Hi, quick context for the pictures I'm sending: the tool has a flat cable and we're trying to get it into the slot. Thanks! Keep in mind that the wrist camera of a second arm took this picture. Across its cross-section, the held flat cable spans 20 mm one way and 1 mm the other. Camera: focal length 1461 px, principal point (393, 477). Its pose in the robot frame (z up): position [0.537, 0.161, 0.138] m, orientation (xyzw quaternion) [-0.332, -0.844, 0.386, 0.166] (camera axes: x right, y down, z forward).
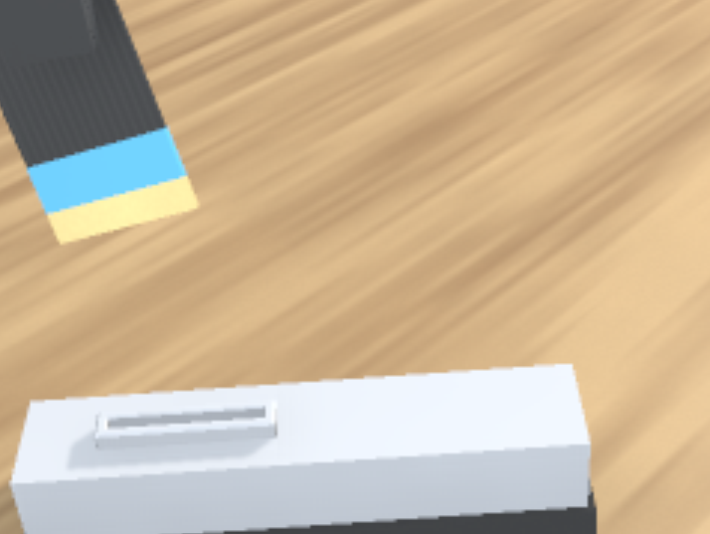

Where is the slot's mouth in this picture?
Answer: (185, 416)

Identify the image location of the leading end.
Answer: (128, 225)

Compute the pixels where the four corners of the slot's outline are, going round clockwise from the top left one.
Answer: (108, 417), (263, 406), (262, 416), (106, 427)

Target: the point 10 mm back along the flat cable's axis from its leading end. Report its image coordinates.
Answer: (95, 147)

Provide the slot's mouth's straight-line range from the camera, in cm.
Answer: 20.1 cm

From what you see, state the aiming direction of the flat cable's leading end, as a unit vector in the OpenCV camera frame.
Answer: [0.32, 0.86, 0.40]

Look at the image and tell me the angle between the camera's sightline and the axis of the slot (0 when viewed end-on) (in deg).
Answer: 53.0

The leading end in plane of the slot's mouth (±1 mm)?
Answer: no

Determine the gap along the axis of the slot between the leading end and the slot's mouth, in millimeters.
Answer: 30

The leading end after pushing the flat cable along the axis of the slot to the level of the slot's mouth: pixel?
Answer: (167, 420)

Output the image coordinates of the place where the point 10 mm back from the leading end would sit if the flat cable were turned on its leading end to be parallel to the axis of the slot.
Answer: (113, 151)

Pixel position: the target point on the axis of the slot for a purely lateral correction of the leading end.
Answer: (148, 221)

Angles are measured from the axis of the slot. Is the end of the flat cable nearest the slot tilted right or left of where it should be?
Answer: right

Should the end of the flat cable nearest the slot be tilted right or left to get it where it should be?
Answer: left

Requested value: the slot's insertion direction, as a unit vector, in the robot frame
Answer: [-0.06, 0.05, -1.00]

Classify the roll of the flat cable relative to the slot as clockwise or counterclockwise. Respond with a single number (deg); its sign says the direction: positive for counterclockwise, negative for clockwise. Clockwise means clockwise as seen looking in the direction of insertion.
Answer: -17.0

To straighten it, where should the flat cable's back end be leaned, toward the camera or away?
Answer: It should be leaned toward the camera.

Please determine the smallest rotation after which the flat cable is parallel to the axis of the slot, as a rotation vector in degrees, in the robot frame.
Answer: [-21, -1, 1]

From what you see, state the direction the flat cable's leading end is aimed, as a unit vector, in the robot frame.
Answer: [-0.08, 0.41, -0.91]

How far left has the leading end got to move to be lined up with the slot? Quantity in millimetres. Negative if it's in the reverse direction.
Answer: -2
